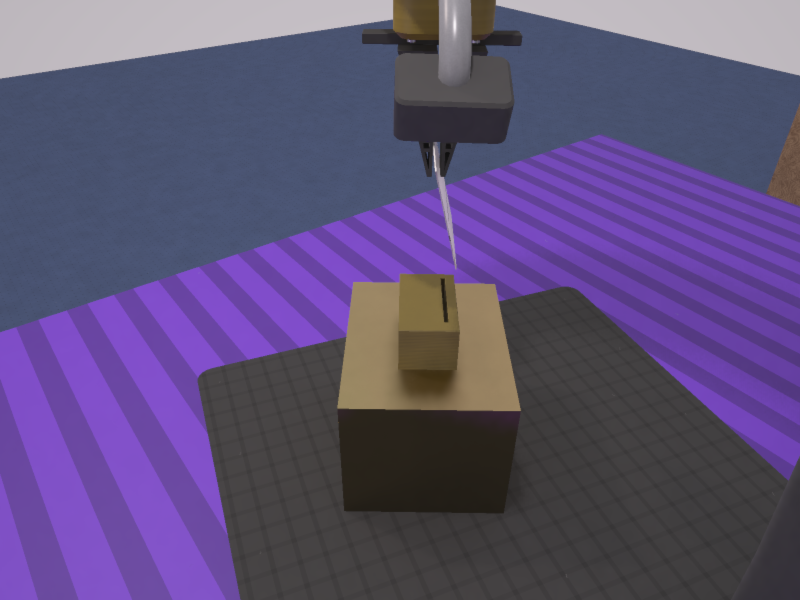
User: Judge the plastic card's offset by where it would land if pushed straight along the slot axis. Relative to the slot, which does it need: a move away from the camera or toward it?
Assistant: toward
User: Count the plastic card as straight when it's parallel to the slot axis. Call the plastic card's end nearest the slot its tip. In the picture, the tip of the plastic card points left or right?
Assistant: right
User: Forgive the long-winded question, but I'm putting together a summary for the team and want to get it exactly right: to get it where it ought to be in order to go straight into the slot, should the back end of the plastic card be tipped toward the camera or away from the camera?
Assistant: Away
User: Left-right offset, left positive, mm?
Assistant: -4 mm
